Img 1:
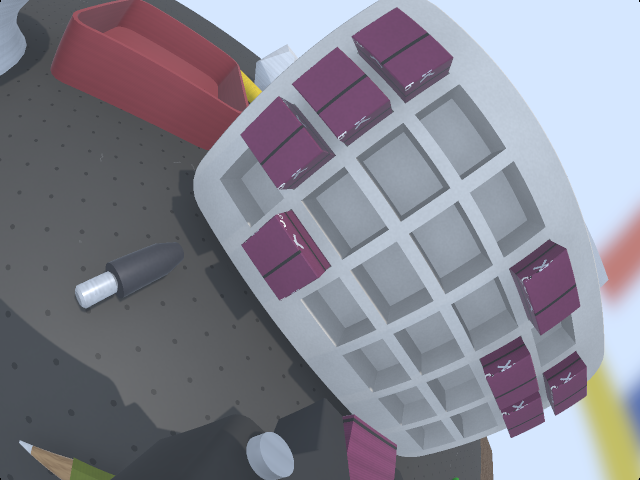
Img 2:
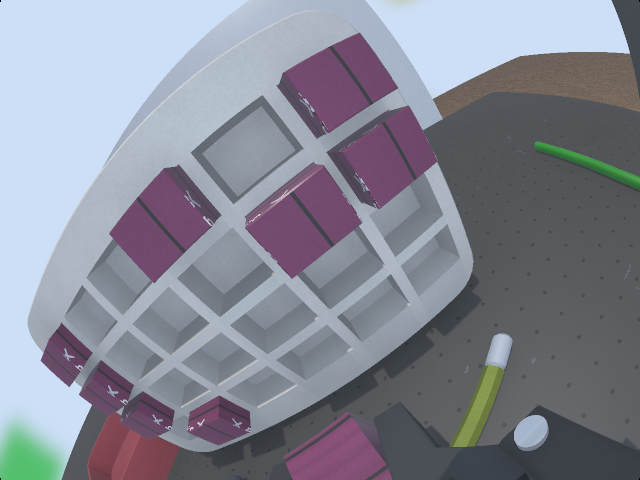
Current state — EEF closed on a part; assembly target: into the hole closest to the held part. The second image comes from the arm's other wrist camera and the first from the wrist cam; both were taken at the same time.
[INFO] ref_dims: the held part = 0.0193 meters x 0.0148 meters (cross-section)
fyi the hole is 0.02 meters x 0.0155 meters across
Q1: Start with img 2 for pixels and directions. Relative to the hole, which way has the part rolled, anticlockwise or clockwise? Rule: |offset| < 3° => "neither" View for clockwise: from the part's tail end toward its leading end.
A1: neither
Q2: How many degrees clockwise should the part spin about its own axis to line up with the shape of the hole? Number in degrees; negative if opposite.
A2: -1
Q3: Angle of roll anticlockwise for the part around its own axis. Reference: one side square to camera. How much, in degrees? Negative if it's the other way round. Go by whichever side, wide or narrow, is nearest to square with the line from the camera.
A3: 22
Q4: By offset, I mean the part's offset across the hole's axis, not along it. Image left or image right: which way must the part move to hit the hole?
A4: Image right
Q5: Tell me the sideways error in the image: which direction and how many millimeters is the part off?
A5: Left, 3.5 mm
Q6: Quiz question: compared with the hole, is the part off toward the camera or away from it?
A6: Away from it
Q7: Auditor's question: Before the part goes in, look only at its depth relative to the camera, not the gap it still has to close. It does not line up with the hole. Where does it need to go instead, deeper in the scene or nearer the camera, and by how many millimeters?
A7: Nearer the camera, 1.4 mm
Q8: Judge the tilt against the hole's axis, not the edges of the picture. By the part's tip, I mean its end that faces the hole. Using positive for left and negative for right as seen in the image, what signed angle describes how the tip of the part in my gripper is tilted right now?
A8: 9°
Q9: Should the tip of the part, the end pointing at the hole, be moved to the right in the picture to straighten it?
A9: Yes
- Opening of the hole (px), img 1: (377, 368)
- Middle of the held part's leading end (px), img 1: (350, 435)
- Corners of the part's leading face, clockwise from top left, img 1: (301, 421), (354, 413), (397, 443), (347, 450)
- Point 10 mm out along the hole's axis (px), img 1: (372, 389)
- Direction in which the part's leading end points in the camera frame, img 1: [0.23, -0.37, 0.90]
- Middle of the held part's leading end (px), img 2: (332, 441)
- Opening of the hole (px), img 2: (315, 355)
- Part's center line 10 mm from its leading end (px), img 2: (351, 473)
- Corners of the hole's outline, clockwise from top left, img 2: (275, 360), (326, 324), (353, 348), (306, 380)
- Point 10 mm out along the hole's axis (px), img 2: (323, 378)
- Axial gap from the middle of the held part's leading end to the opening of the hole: 29.8 mm
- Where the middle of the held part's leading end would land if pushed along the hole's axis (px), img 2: (306, 360)
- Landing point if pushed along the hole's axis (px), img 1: (372, 360)
